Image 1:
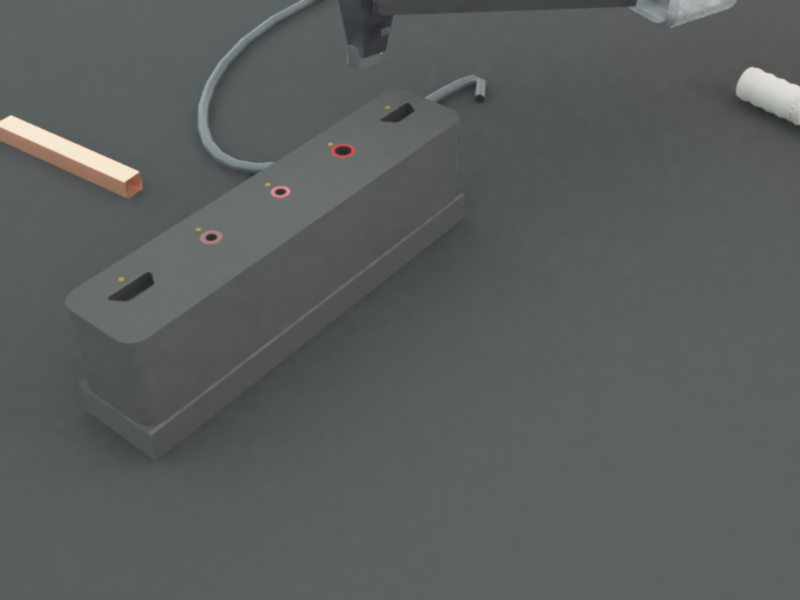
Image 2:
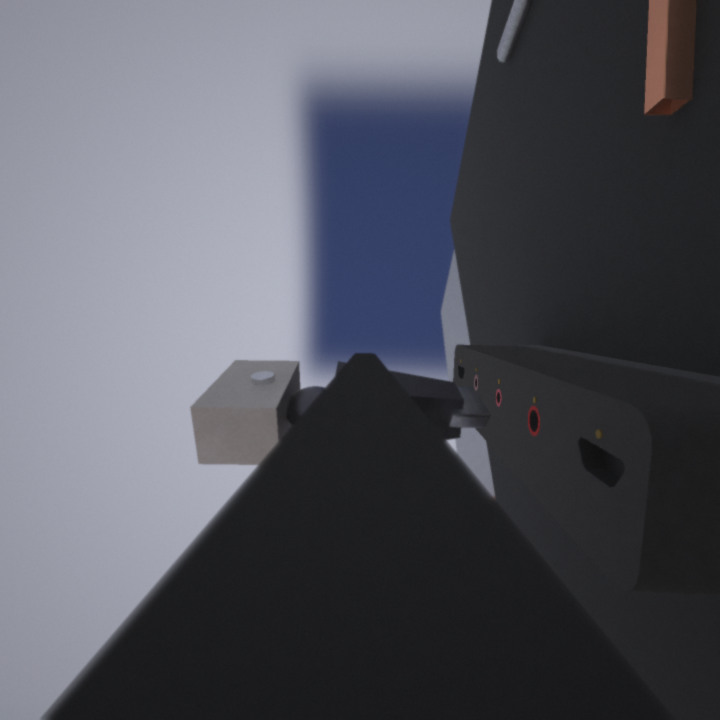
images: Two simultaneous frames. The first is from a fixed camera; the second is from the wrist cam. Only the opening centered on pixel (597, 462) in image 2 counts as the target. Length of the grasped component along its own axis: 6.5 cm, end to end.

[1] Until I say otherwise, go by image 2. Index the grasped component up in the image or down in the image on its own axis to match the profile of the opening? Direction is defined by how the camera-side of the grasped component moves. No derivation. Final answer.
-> Up

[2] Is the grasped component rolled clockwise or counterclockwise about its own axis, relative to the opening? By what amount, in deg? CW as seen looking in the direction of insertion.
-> 13 degrees clockwise

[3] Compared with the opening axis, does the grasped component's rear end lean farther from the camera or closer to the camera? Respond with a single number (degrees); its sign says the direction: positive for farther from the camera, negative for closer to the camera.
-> -1

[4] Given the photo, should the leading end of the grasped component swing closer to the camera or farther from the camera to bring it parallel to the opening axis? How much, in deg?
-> 1 degree closer

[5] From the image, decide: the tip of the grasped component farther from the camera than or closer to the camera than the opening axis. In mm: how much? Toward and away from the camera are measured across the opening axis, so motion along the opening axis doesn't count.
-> 6.2 mm farther

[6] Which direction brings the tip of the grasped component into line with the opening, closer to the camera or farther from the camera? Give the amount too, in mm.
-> 6.2 mm closer

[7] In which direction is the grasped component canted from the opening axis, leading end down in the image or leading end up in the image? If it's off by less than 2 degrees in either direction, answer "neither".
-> neither

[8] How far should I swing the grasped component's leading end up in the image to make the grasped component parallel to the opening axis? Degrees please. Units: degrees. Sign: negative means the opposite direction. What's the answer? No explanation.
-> -1
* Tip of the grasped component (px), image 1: (366, 62)
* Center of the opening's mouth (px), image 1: (399, 113)
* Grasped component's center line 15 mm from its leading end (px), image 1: (367, 28)
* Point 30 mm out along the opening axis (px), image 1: (399, 48)
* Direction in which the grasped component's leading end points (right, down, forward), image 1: [-0.02, 0.76, 0.65]
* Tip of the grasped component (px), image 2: (480, 409)
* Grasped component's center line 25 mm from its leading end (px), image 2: (379, 407)
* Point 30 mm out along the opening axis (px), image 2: (463, 457)
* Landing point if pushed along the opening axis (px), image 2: (579, 412)
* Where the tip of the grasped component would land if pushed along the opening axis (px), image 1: (368, 115)
